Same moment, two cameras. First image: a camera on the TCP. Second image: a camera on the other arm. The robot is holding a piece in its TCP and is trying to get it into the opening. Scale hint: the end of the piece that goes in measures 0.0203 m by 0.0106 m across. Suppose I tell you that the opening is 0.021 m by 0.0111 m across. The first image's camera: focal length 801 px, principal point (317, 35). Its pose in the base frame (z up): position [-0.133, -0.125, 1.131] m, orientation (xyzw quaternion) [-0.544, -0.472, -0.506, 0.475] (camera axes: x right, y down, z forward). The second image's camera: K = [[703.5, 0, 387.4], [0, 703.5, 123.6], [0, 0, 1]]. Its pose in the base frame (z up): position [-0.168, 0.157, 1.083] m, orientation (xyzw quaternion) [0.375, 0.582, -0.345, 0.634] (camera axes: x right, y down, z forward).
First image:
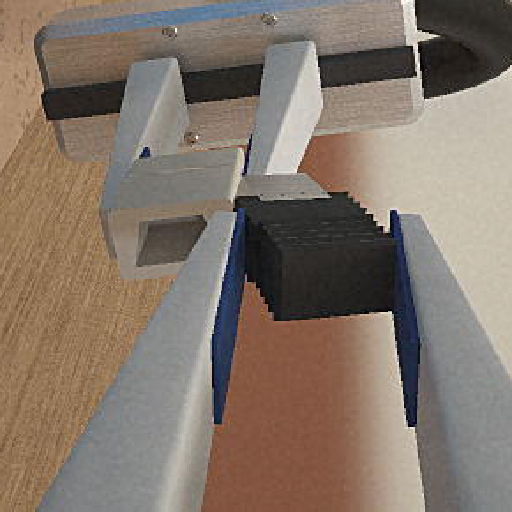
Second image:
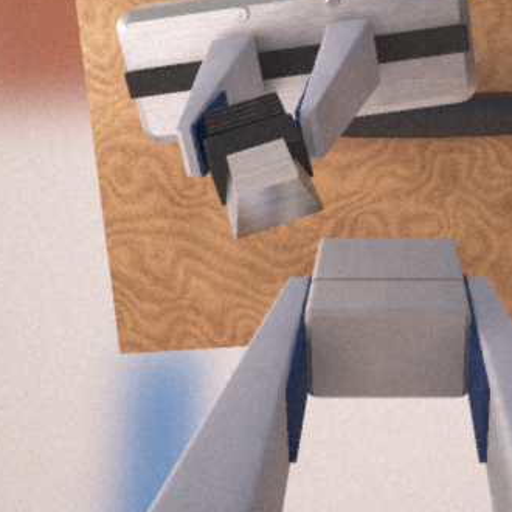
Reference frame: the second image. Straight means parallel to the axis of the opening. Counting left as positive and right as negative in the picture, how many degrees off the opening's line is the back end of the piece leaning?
19.6°

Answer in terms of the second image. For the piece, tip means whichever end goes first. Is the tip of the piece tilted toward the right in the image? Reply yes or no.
yes

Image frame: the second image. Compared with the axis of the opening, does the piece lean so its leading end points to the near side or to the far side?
far side

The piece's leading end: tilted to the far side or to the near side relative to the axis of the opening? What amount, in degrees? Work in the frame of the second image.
far side, 5.6 deg

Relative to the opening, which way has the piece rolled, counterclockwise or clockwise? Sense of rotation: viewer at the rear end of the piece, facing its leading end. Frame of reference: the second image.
clockwise

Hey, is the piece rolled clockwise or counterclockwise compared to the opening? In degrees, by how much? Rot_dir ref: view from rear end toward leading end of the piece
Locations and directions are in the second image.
clockwise, 11.8 deg

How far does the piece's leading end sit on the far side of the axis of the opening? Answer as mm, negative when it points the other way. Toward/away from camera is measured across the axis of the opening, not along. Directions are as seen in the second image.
-8

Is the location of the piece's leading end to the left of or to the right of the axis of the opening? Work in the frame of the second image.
left
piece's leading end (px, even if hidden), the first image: (272, 198)
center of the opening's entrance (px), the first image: (175, 240)
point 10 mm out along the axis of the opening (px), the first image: (167, 266)
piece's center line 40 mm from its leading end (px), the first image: (331, 272)
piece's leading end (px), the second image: (274, 206)
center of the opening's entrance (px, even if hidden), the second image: (387, 277)
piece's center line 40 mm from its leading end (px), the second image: (247, 126)
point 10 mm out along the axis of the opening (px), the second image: (387, 254)
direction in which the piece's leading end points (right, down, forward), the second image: [0.31, 0.42, -0.85]
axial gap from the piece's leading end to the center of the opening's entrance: 8 mm
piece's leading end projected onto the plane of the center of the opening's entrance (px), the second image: (268, 223)
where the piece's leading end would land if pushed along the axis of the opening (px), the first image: (274, 179)
